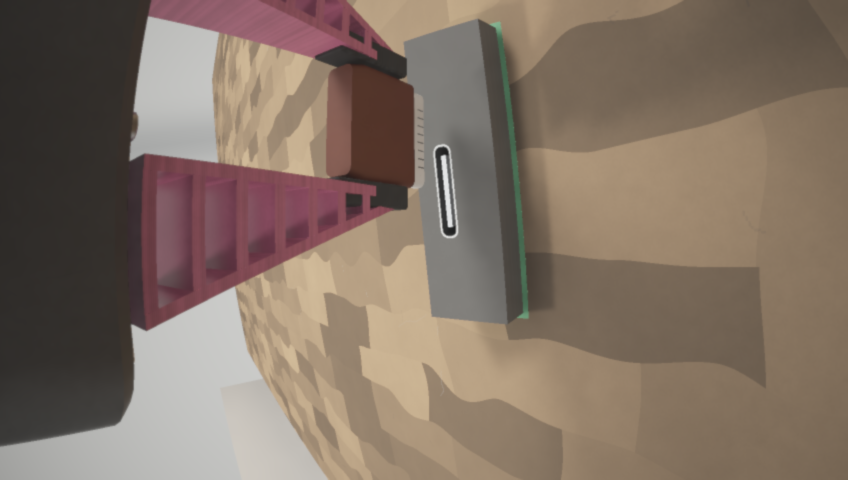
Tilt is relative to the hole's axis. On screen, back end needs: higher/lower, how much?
Lower, 9°

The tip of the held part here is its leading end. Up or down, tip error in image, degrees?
Down 9°

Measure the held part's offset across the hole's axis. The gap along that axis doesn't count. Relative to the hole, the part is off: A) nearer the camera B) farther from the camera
B

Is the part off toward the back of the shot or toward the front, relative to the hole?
Toward the back

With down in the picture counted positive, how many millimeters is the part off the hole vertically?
-19.3 mm
